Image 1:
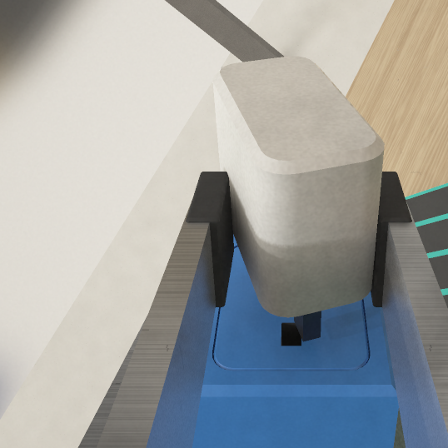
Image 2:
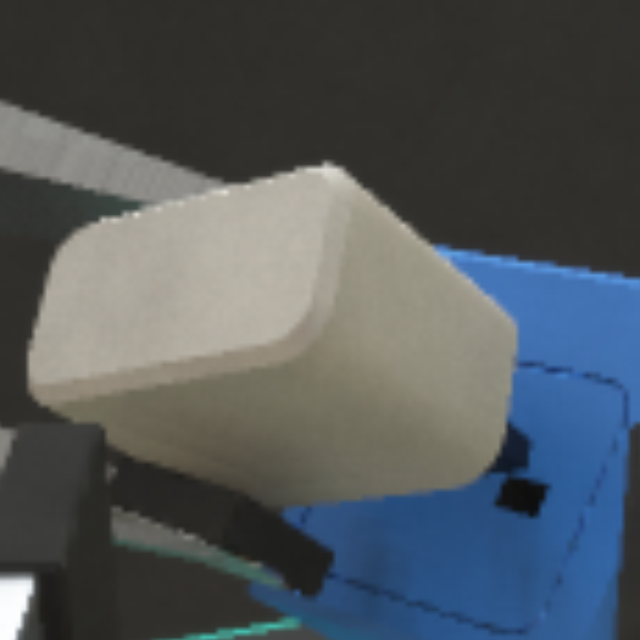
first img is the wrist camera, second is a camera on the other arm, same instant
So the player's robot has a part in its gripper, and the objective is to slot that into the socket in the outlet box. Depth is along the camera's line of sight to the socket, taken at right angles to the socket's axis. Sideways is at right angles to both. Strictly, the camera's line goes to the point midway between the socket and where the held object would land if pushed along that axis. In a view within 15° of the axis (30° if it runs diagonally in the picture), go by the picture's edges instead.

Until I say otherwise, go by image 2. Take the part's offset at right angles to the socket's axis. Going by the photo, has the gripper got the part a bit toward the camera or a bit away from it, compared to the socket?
A bit away from the camera, 1.4 mm.

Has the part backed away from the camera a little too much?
Yes

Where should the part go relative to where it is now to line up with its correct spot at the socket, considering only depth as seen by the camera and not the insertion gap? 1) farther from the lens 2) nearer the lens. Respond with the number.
2

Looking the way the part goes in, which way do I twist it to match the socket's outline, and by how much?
Clockwise, 18.3°

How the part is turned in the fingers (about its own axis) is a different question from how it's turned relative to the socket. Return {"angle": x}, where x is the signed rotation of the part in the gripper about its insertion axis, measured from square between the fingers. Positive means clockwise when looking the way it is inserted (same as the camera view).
{"angle": -18.3}
